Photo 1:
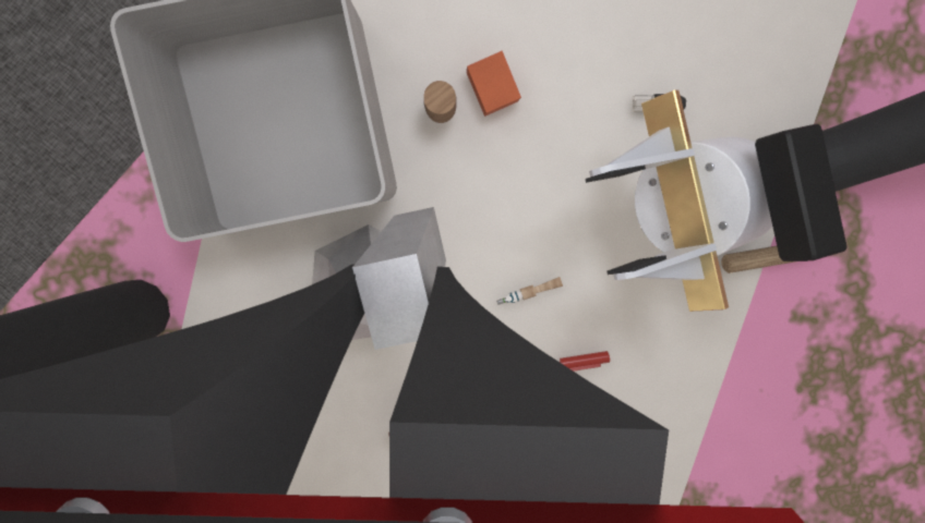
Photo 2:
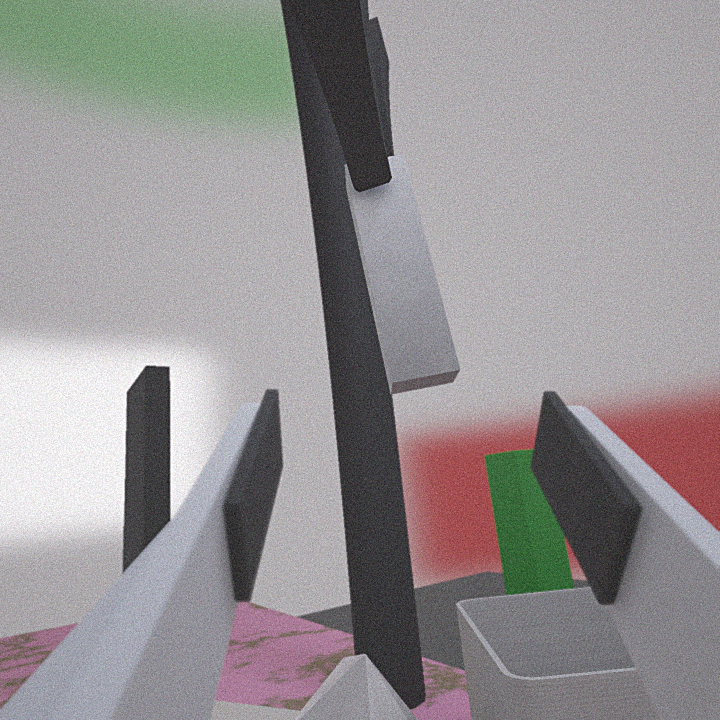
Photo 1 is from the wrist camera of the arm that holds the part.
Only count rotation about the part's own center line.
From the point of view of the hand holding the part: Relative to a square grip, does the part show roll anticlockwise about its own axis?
Yes

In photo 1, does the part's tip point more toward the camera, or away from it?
Away
